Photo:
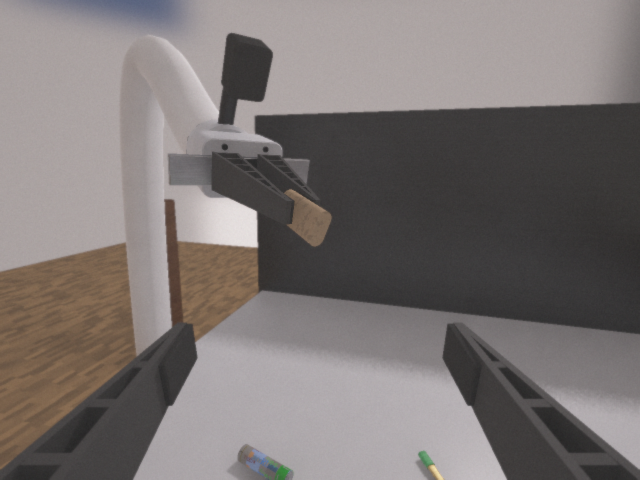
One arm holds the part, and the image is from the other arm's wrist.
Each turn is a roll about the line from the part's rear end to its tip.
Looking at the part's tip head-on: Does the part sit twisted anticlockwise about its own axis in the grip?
no

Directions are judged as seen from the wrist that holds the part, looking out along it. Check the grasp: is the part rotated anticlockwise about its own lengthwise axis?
yes

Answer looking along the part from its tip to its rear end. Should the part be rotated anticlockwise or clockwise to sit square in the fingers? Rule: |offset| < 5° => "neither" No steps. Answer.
anticlockwise
